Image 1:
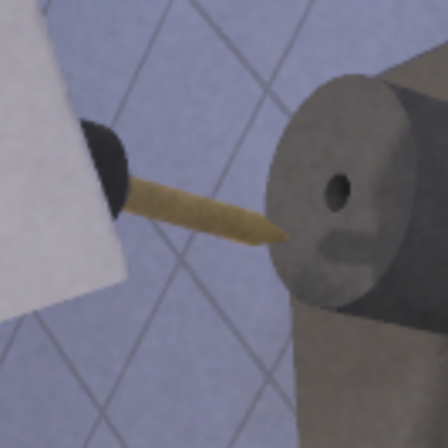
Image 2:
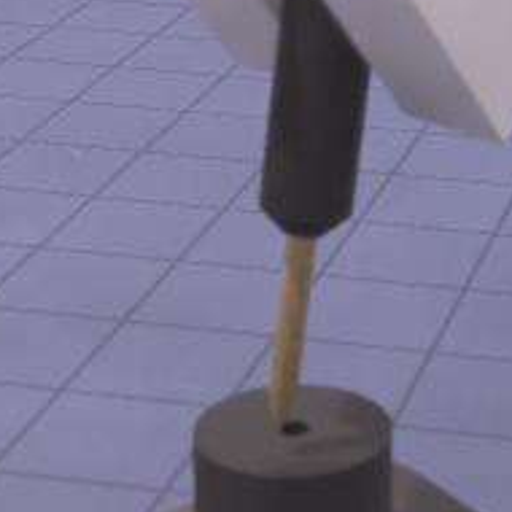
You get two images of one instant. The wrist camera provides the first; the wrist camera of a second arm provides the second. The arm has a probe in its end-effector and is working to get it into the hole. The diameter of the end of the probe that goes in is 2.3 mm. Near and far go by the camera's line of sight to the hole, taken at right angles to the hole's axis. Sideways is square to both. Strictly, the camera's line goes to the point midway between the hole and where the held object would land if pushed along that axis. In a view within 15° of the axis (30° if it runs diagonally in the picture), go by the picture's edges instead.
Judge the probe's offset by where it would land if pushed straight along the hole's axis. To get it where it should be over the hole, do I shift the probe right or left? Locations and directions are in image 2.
right
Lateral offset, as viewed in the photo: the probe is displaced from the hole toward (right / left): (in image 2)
Left
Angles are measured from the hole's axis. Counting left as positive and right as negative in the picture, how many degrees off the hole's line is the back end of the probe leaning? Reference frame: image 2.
-7°
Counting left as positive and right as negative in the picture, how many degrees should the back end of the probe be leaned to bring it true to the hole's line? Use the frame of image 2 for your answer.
7°
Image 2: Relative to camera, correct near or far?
Far
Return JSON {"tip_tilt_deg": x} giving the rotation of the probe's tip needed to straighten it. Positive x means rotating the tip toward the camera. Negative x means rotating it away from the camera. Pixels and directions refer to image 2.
{"tip_tilt_deg": -2}
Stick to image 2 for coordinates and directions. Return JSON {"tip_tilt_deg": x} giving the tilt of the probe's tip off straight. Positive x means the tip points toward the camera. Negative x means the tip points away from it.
{"tip_tilt_deg": 2}
